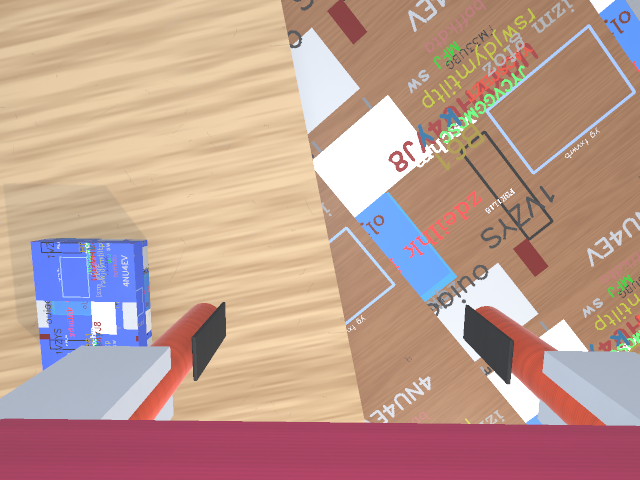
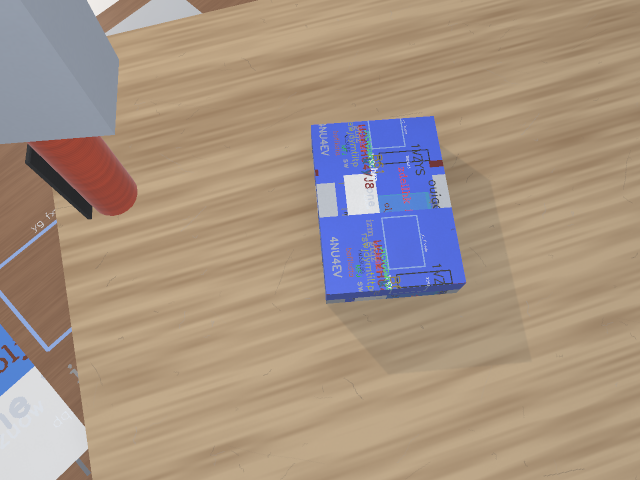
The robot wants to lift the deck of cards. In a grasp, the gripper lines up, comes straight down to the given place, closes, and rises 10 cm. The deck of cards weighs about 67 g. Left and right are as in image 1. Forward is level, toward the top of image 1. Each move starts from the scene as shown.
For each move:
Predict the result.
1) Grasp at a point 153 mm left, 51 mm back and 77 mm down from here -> It's held firmly, and lifts cleanly.
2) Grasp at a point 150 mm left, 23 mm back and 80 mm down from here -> It's held firmly, and lifts cleanly.
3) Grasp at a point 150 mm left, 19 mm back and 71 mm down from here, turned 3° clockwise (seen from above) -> It's held firmly, and lifts cleanly.
